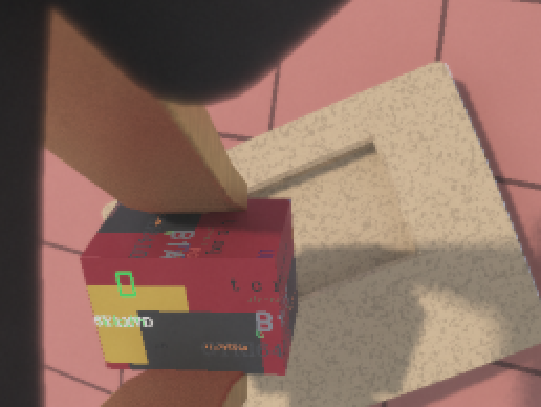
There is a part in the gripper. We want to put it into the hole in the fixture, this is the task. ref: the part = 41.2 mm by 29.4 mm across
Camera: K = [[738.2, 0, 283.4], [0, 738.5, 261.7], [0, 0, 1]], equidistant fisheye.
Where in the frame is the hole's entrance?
(320, 225)
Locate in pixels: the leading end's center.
(209, 254)
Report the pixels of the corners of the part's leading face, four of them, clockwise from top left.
(118, 200), (291, 198), (298, 306), (138, 303)
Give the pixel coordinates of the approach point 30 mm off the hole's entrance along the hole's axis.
(297, 222)
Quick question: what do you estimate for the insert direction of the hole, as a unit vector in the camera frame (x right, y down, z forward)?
[0.23, -0.02, 0.97]
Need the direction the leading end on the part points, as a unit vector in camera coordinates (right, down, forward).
[0.12, -0.51, 0.85]
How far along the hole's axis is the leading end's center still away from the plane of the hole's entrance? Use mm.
Hard to tell from nearly end-on: probably 34 to 56 mm. A side view would settle it.
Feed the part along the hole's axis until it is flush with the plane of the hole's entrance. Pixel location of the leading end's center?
(253, 252)
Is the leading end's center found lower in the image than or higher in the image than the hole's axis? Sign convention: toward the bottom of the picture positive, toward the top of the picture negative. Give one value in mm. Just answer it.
8
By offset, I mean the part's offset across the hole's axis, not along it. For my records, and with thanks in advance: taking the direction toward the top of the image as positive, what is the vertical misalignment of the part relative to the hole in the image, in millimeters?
-8 mm
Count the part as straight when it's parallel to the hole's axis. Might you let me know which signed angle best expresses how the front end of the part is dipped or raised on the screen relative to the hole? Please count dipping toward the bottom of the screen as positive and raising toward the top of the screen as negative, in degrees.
-30°
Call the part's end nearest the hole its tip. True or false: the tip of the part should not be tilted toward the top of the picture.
True
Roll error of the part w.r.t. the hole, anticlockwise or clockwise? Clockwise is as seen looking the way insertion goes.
Clockwise
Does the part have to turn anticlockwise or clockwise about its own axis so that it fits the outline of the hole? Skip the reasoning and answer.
Anticlockwise
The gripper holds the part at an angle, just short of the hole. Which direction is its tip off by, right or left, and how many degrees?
Left, 5 degrees
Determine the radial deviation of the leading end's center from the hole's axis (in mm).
21
